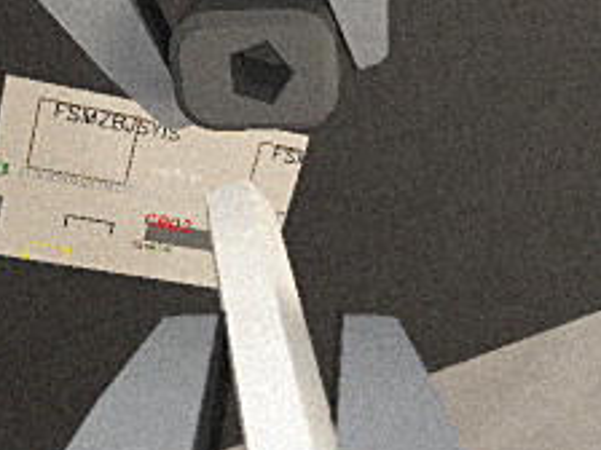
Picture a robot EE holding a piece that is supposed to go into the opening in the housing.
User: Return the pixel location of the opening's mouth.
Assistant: (258, 74)
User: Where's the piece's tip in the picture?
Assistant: (236, 209)
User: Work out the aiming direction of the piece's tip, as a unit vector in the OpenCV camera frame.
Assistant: [-0.19, -0.51, 0.84]
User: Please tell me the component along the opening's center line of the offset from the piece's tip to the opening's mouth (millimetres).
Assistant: 44.2 mm
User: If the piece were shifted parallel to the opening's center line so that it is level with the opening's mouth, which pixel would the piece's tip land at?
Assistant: (269, 77)
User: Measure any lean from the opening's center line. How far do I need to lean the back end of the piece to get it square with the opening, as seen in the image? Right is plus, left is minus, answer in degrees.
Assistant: -11°
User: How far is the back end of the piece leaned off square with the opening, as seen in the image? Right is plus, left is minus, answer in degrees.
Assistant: 11°
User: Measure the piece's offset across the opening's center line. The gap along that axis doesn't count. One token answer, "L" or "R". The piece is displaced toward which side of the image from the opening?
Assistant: R
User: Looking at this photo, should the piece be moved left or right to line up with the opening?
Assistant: It should be moved left.
